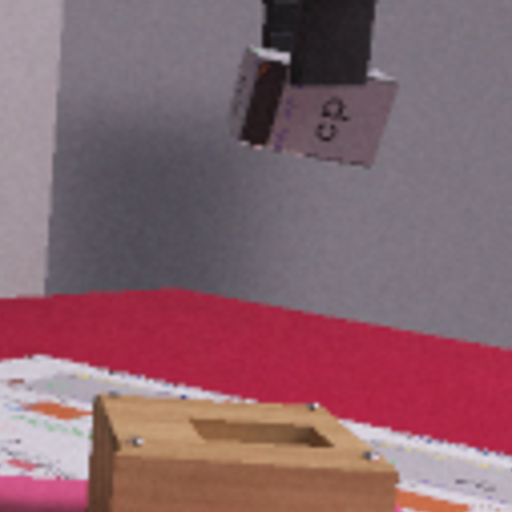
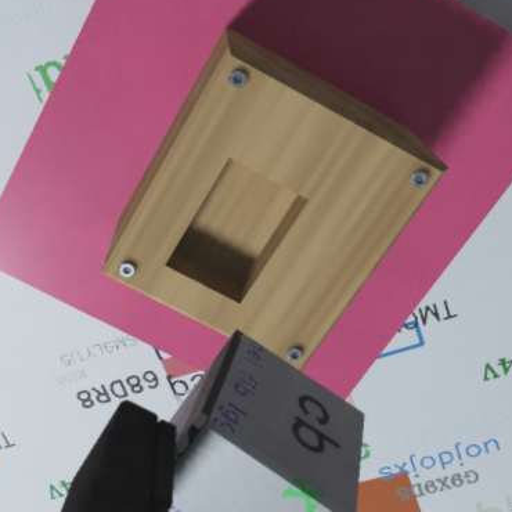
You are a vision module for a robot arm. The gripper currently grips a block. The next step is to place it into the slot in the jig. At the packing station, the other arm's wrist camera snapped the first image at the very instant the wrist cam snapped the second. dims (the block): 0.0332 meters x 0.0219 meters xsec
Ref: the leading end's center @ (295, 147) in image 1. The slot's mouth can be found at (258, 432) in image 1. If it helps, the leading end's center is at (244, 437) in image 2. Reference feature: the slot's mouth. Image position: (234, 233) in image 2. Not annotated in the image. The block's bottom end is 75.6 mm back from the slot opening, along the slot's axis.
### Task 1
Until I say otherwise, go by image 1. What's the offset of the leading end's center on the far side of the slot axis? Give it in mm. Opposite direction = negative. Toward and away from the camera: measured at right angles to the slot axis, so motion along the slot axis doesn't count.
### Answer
0.6
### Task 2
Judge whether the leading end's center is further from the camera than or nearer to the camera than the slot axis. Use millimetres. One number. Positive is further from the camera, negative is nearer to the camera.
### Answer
0.6
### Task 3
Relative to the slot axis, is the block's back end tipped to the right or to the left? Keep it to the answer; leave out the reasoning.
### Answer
Right
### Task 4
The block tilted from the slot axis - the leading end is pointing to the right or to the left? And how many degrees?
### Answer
Left, 10 degrees
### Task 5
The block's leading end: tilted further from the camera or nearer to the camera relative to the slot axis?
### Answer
Further
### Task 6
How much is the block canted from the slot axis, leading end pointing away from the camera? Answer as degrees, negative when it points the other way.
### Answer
10
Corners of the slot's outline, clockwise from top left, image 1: (187, 417), (311, 425), (336, 448), (202, 440)
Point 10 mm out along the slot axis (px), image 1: (262, 396)
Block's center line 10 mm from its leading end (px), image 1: (306, 108)
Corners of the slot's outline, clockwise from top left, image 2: (229, 157), (308, 200), (240, 304), (164, 265)
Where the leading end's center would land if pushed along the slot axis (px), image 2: (231, 239)
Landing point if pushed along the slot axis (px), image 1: (265, 432)
